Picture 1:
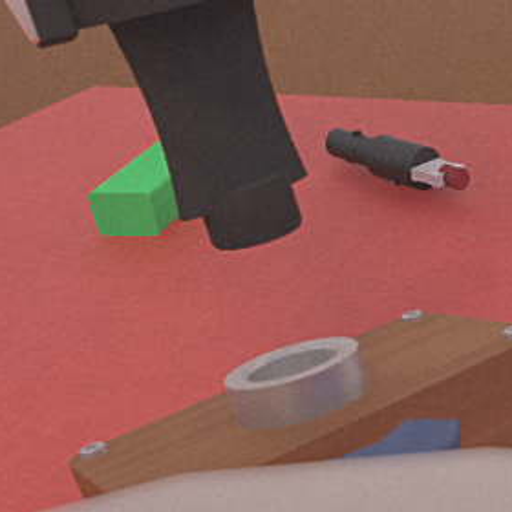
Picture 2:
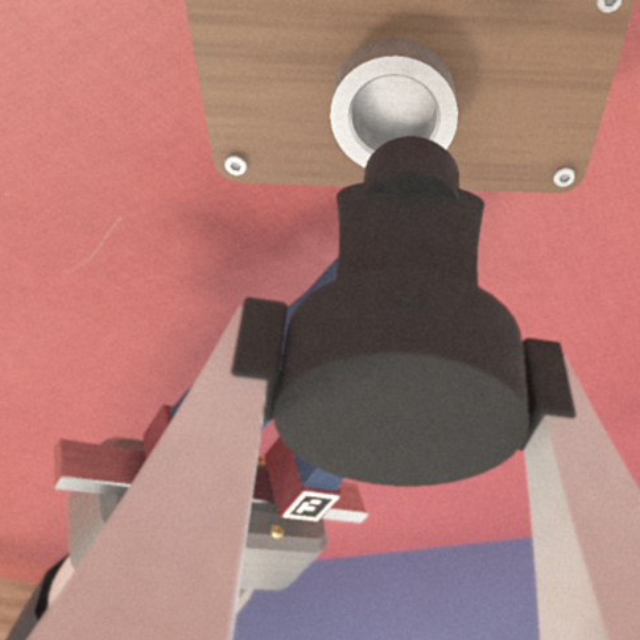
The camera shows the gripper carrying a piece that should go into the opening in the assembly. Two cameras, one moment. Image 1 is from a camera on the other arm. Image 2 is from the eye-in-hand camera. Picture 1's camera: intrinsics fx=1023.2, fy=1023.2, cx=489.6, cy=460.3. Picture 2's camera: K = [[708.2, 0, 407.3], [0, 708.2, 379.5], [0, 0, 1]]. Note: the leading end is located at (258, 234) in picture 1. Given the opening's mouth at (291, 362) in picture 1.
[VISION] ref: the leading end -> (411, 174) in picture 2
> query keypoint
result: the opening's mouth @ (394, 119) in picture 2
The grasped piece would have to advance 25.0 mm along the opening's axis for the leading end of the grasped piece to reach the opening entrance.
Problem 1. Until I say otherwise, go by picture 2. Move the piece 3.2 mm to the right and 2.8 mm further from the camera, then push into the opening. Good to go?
No. That move goes the wrong way. Swing the piece's back end 3 degrees to the right and 5 degrees nearer to the camera, pivoting on its leading end. Shift the piece 3.2 mm to the left and 2.8 mm further from the camera. Then slide it straight in.

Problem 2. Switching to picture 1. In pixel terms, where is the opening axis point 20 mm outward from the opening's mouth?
(259, 264)

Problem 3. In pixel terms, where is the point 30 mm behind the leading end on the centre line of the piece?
(204, 73)

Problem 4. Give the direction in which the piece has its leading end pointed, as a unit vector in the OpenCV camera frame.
[0.21, 0.85, 0.48]

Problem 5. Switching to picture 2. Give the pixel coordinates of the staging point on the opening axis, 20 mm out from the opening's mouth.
(394, 172)

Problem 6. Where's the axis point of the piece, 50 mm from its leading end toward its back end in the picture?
(402, 393)

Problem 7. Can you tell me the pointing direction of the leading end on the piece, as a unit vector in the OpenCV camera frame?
[0.03, -0.82, 0.57]

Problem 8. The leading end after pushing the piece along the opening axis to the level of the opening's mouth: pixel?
(409, 106)

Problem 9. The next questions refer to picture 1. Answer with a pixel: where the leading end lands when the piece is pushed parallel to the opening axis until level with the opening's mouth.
(297, 355)
